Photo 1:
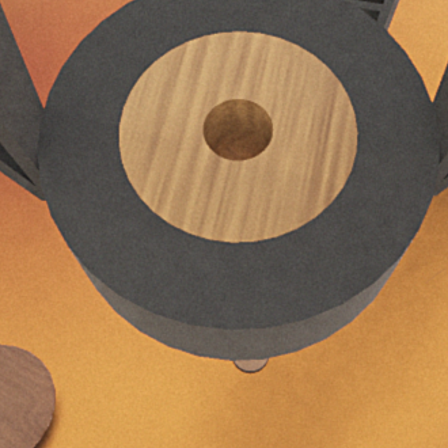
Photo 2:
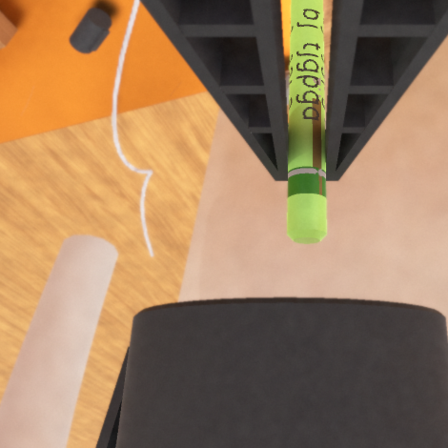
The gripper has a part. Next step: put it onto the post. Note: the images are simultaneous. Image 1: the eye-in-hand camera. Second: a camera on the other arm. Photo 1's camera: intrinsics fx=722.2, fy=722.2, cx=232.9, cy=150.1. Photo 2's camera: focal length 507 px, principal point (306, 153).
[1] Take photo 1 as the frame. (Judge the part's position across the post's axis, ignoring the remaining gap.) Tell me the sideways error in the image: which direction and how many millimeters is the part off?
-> Left, 3 mm

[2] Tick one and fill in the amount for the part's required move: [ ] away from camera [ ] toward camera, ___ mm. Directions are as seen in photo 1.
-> Away from camera, 1 mm
